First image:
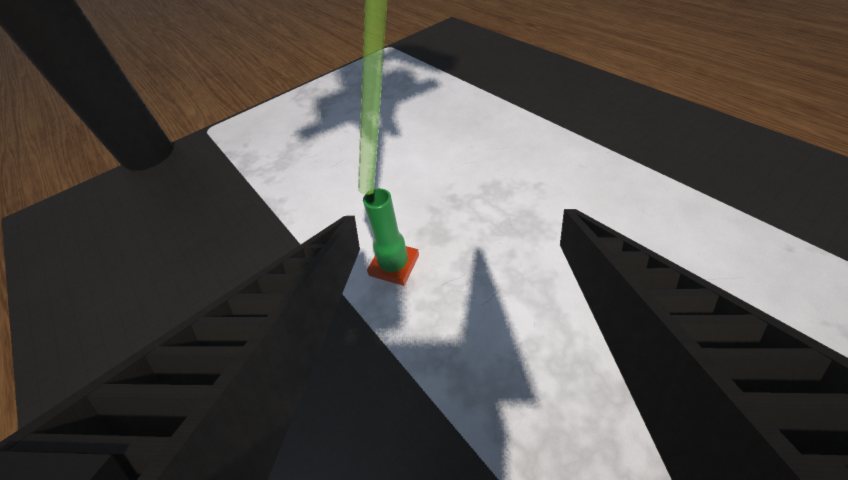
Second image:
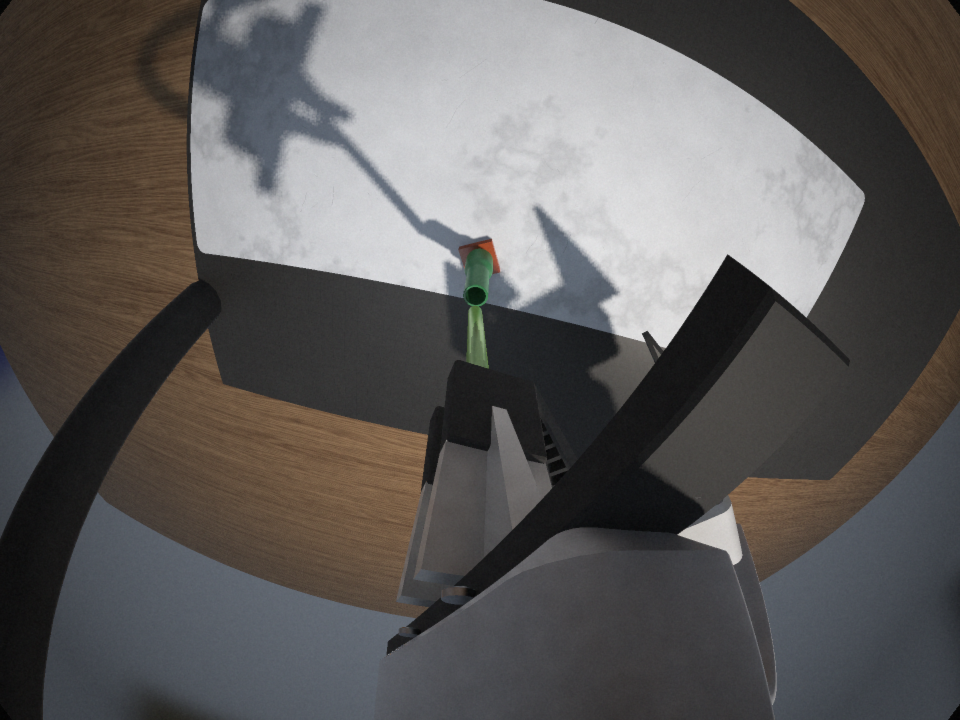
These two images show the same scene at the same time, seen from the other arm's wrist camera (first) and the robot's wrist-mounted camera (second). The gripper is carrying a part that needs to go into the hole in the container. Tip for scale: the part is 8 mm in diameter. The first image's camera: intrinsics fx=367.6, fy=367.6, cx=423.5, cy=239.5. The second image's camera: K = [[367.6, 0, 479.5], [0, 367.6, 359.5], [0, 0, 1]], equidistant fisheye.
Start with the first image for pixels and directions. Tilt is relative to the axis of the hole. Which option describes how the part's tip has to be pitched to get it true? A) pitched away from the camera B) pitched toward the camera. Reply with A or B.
A
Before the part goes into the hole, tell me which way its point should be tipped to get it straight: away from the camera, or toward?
Away
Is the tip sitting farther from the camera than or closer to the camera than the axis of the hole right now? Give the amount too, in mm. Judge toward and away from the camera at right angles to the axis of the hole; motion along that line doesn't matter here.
3.6 mm closer
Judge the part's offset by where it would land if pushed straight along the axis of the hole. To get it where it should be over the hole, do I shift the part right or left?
right
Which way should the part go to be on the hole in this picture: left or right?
right
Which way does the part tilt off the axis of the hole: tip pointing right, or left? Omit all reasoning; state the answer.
left
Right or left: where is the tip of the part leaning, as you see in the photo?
left
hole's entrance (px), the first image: (376, 197)
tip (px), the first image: (366, 190)
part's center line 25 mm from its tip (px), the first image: (368, 143)
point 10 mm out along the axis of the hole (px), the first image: (373, 183)
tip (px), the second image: (475, 312)
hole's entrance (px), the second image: (475, 296)
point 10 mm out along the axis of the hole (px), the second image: (474, 304)
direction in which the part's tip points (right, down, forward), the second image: [-0.02, -0.35, 0.94]
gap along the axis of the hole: 10.0 mm
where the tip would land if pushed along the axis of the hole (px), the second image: (476, 304)
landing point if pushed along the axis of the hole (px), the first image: (370, 204)
